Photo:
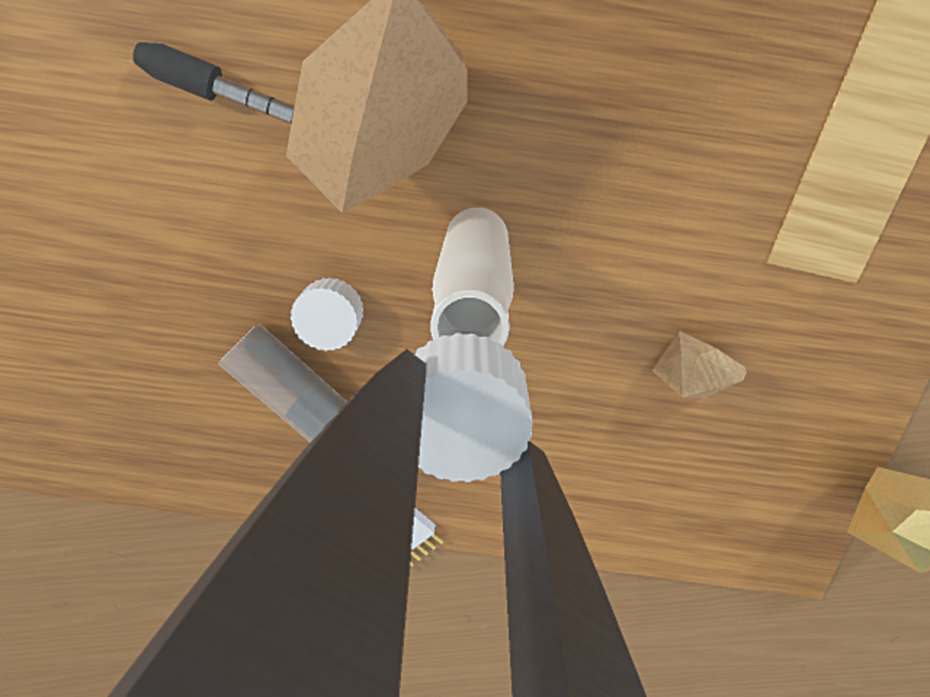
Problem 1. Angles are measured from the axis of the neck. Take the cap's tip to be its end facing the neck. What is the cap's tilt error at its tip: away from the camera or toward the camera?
The tip is off by 6° toward the camera.
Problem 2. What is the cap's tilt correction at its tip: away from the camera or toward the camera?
The tip needs 6° away from the camera.
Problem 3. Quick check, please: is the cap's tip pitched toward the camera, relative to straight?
Yes
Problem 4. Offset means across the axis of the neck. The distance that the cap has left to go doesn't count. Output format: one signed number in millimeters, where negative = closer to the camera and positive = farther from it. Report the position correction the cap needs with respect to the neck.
-1.8
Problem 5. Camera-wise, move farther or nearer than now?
Nearer
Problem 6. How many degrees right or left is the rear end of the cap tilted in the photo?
3° right.
